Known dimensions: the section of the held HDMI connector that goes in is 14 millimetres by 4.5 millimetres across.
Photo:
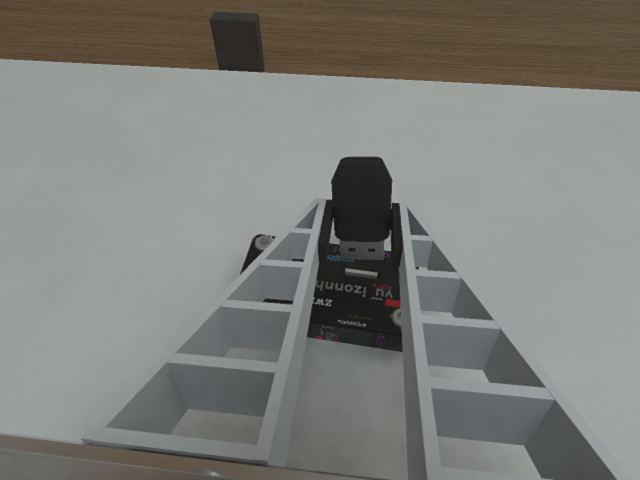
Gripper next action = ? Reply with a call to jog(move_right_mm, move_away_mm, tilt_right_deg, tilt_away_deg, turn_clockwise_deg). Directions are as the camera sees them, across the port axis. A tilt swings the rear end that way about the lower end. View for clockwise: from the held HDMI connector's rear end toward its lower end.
jog(0.6, 0.5, 7, -11, 2)
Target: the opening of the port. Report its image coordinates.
[361, 270]
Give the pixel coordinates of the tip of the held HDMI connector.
[362, 255]
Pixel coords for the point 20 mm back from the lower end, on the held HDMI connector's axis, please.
[361, 204]
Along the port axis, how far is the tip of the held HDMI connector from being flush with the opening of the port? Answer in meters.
0.0094 m
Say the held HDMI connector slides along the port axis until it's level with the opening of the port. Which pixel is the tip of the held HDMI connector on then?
[359, 271]
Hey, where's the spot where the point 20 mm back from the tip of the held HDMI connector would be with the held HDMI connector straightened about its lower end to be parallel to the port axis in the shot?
[368, 213]
